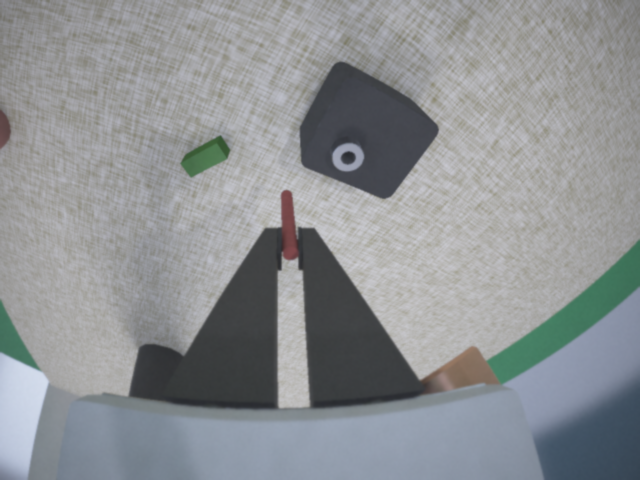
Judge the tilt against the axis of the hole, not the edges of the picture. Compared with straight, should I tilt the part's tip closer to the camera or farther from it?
Closer to the camera.

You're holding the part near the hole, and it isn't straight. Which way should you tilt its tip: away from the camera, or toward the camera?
toward

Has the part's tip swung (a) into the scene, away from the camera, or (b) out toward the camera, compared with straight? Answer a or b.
a

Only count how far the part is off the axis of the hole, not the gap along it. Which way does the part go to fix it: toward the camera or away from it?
Toward the camera, 14 mm.

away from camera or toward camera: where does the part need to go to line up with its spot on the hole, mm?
toward camera, 14 mm

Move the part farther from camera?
No

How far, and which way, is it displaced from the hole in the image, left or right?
35 mm left

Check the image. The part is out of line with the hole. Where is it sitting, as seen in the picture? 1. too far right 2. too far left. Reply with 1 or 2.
2

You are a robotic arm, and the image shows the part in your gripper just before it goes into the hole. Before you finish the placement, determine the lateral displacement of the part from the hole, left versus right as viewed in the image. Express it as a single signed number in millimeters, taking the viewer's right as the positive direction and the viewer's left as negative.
-35 mm

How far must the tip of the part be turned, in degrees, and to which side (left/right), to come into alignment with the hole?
4 degrees, right

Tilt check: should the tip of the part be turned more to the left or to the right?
right
